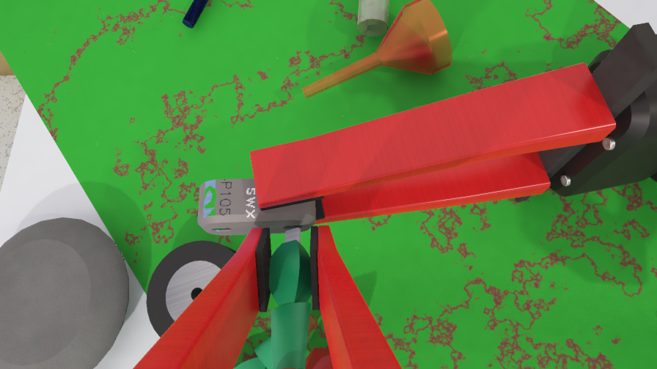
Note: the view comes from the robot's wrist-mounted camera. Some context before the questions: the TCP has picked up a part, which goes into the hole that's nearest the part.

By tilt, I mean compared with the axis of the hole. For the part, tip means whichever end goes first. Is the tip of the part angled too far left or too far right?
Too far right
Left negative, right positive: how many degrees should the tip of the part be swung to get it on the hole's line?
-2°
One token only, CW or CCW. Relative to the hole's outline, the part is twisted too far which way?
CCW
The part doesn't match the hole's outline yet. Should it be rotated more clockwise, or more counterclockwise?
It should be rotated more clockwise.
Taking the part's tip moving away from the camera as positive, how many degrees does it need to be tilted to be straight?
-15°
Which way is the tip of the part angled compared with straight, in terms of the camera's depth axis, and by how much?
Away from the camera, 15°
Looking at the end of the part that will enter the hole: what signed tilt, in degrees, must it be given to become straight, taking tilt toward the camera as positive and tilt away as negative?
15°
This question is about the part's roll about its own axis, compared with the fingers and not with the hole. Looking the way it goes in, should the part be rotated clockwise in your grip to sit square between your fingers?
Yes
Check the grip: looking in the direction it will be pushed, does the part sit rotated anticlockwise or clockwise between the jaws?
It sits rotated anticlockwise between the jaws.
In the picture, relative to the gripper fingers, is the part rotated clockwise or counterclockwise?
It's rotated counterclockwise.
